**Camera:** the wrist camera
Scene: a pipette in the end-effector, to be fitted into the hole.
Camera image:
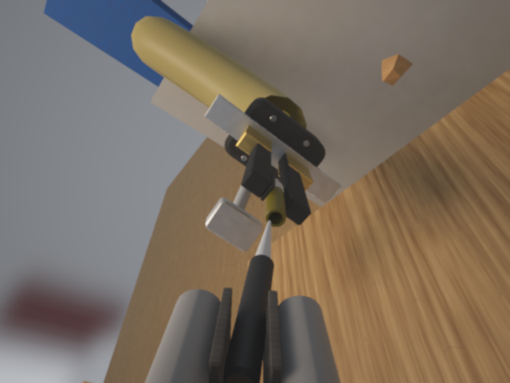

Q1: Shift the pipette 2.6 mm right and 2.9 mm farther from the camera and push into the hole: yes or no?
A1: No. Tilt the pipette's rear end 5 degrees right and 2 degrees closer to the camera, pivoting on its tip. Then make that move, and slide it straight in.
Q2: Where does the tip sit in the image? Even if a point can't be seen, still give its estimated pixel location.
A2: (269, 221)
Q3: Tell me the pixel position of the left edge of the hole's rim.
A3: (268, 218)
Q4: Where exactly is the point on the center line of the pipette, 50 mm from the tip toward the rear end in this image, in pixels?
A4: (252, 316)
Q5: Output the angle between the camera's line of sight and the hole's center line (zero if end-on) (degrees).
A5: 26 degrees
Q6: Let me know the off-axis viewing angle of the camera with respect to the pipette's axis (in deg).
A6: 30 degrees
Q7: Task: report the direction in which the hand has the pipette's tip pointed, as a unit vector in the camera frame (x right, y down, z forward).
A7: [0.13, -0.39, 0.91]
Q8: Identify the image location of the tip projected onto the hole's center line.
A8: (275, 228)
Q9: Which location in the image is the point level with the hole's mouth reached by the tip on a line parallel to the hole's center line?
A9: (269, 212)
